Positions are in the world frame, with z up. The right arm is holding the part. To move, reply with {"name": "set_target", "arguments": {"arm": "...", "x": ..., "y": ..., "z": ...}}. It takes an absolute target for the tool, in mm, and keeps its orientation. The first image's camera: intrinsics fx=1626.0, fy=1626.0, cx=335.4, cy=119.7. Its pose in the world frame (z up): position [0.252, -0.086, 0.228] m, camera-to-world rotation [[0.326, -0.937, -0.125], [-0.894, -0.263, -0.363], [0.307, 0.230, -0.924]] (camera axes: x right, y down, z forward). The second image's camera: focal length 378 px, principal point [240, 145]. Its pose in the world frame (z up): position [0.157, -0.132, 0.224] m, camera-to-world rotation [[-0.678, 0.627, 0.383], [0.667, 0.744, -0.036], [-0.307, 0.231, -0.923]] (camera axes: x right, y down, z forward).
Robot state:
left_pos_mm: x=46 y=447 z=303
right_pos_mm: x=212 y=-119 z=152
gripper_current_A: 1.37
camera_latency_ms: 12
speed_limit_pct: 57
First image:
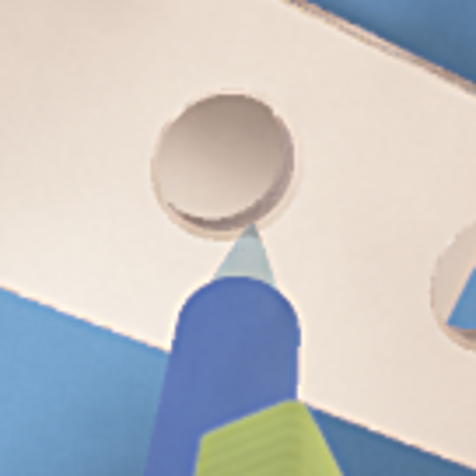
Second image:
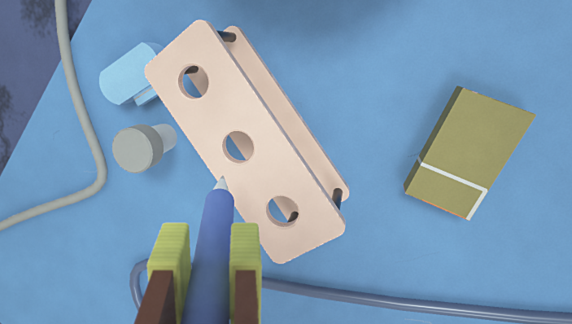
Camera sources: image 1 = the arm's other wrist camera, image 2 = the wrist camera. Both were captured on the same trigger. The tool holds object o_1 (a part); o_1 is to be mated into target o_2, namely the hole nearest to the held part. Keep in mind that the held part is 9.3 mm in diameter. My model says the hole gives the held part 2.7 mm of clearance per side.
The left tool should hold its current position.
{"name": "set_target", "arguments": {"arm": "left", "x": 46, "y": 447, "z": 303}}
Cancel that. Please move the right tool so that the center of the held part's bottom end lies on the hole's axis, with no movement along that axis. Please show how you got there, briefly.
Now at x=212 y=-119 z=152
Move by x=0 y=-5 z=0
x: 212 + 0 = 212
y: -119 - 5 = -124
z: 152 + 0 = 152
So: {"name": "set_target", "arguments": {"arm": "right", "x": 212, "y": -124, "z": 152}}
